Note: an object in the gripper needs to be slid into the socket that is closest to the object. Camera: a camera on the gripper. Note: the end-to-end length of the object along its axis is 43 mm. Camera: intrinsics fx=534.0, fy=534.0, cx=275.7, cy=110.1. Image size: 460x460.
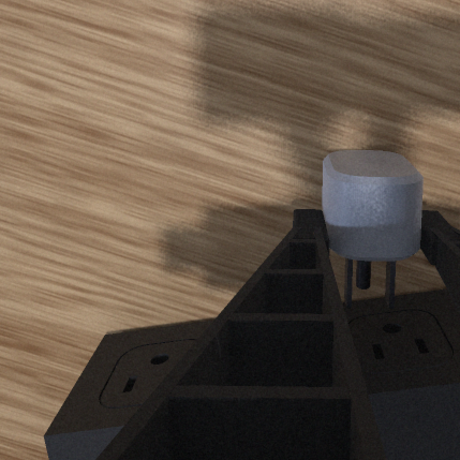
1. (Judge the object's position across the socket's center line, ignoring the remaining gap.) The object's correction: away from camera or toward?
Toward the camera.
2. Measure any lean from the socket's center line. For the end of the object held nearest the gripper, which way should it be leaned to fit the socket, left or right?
left
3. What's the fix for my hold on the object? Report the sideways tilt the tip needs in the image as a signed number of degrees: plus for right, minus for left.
9.0°
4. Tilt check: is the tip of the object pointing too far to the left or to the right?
left
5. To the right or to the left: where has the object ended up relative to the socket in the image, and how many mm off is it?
To the left, 7 mm
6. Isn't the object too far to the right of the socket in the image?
No
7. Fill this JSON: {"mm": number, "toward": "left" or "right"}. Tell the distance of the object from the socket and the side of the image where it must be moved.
{"mm": 7, "toward": "right"}
